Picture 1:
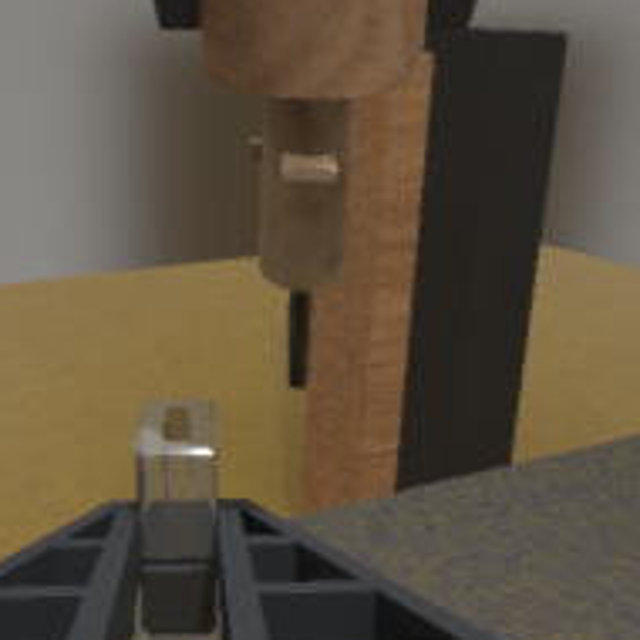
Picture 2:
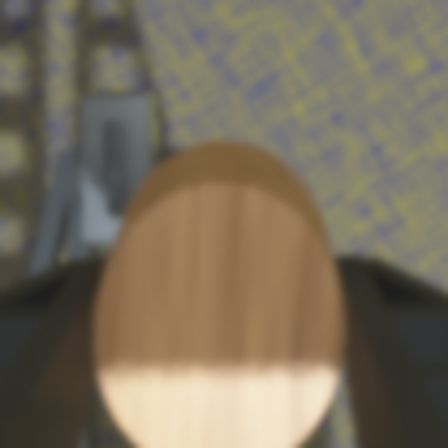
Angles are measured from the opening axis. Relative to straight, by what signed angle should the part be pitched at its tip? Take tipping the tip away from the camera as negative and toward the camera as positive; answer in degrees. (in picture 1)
+7°
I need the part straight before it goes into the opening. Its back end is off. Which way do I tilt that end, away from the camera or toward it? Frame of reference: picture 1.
Away from the camera.
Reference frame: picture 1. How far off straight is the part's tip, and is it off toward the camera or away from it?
7°, away from the camera
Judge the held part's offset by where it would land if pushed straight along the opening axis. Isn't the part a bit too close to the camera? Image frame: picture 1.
Yes
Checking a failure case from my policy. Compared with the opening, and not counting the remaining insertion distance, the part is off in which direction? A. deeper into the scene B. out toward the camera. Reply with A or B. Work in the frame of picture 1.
B
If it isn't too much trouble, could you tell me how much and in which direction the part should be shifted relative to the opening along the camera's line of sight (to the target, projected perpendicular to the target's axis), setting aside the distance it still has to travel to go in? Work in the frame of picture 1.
3 mm away from the camera
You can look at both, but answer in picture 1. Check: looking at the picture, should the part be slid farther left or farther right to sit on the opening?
Farther left
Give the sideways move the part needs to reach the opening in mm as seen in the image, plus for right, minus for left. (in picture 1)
-14 mm
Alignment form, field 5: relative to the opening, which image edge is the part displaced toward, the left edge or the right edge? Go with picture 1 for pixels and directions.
Right edge
